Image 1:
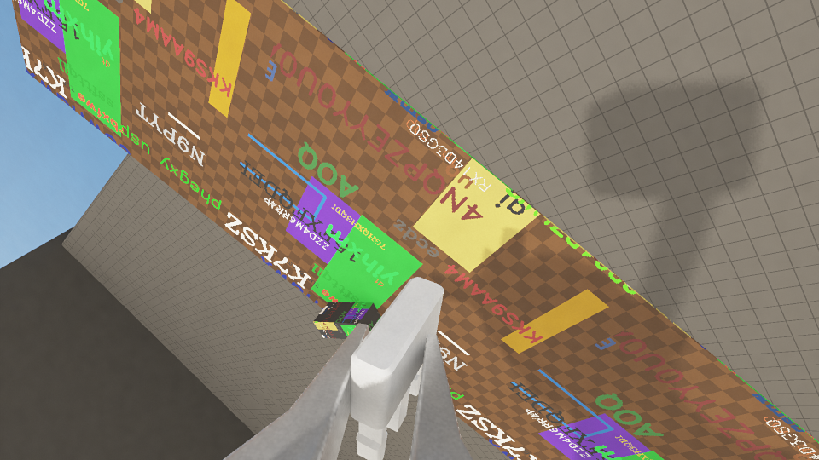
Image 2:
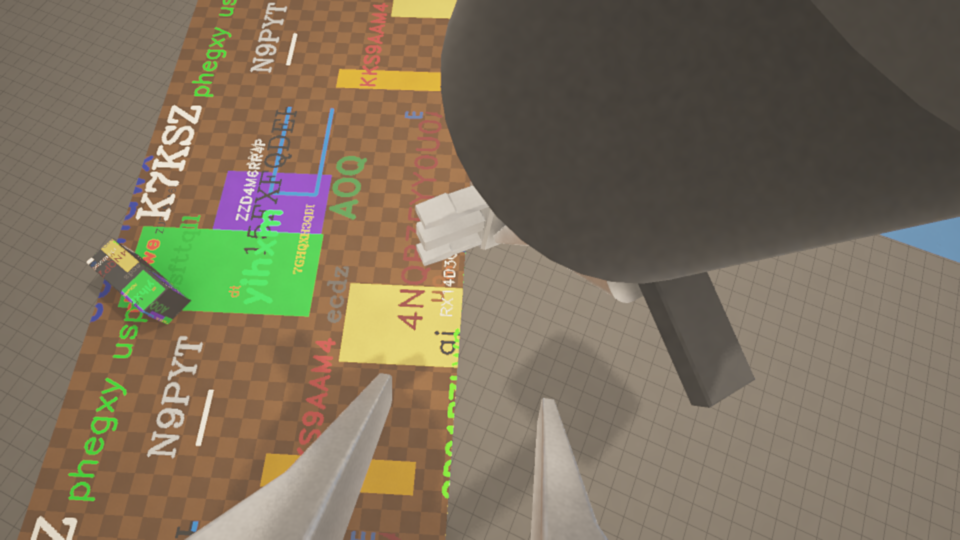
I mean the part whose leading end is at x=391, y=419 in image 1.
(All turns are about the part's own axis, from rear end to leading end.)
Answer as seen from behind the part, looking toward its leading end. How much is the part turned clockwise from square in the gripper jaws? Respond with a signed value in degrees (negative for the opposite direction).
17

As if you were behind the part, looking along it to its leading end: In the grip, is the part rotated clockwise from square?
yes

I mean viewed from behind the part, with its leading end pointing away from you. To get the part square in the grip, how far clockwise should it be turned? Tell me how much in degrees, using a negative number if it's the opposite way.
-17
